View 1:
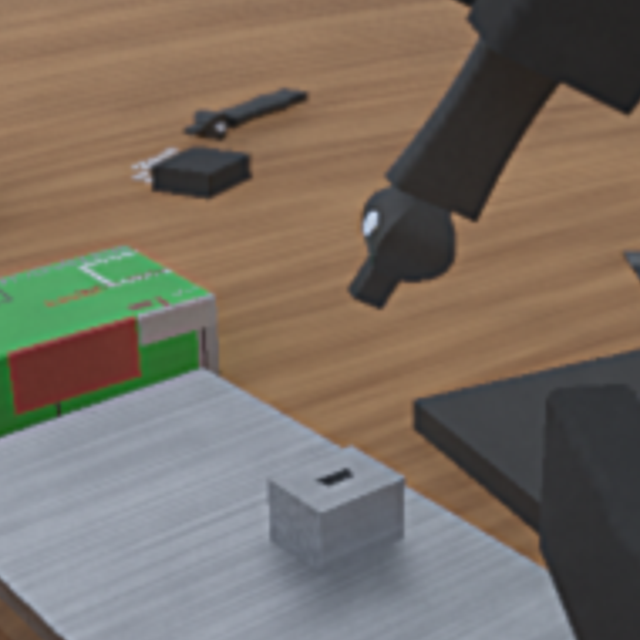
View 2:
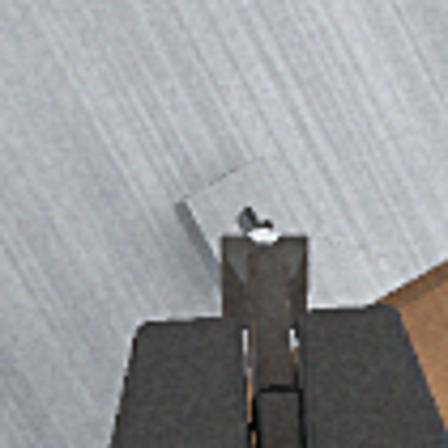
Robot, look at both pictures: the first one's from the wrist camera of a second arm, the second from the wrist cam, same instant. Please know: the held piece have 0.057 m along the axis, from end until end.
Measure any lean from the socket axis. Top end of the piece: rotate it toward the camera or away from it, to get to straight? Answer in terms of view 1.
Away
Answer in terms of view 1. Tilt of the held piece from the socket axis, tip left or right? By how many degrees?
Left, 29 degrees
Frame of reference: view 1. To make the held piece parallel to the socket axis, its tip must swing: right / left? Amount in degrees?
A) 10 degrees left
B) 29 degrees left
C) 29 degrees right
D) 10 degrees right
C
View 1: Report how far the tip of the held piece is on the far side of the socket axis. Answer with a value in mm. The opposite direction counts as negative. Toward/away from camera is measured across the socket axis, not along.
-4
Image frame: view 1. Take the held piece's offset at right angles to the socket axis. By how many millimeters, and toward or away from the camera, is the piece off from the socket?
4 mm toward the camera.
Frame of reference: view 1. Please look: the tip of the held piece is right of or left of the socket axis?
Right
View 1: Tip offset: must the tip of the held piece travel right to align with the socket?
No
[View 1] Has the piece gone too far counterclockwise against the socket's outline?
No
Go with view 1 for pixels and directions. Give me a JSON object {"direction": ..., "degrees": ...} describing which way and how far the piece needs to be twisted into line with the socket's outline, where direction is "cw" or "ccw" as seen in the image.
{"direction": "ccw", "degrees": 26}
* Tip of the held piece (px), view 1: (366, 300)
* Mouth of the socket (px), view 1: (336, 477)
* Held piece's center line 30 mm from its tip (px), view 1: (491, 104)
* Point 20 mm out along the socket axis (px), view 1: (335, 344)
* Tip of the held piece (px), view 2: (261, 240)
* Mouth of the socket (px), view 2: (251, 229)
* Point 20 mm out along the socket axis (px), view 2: (287, 218)
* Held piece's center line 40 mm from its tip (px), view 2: (276, 424)
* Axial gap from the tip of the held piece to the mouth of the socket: 28 mm
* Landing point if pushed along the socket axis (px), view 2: (213, 252)
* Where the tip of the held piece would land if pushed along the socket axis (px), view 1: (365, 493)
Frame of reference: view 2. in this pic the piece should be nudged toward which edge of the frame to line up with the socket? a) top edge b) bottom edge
a
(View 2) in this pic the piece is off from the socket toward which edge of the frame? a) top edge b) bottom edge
b
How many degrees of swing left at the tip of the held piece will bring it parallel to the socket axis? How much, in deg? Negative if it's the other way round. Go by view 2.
+9
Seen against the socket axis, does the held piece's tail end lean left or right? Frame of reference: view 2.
Left
